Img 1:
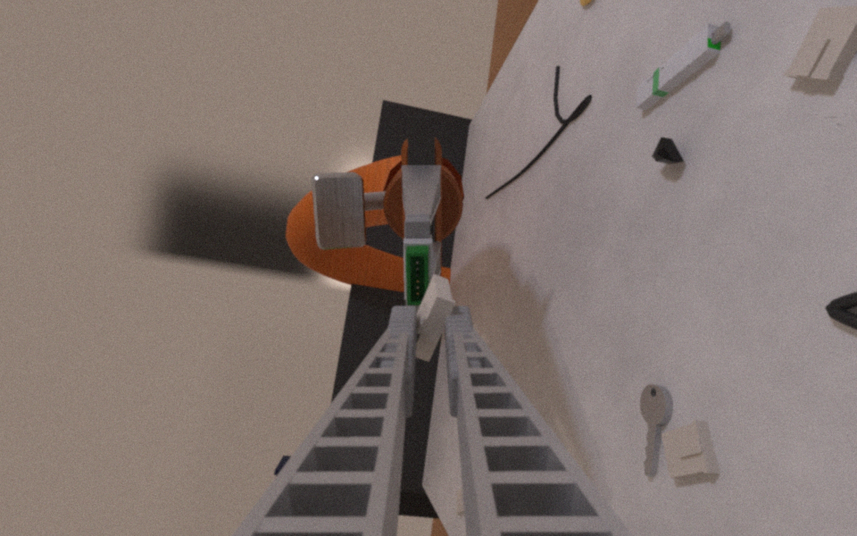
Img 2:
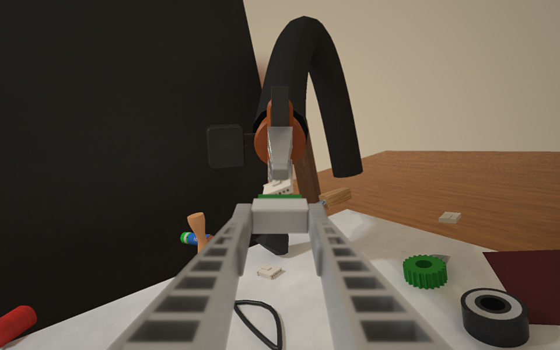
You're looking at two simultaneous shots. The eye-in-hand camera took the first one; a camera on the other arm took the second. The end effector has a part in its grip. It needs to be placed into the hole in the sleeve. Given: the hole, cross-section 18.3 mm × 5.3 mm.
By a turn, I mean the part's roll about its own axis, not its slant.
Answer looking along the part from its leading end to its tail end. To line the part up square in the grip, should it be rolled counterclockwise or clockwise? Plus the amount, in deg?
clockwise, 22°
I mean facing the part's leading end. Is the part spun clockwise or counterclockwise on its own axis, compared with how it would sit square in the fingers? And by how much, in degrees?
counterclockwise, 22°
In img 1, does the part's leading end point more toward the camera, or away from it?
away
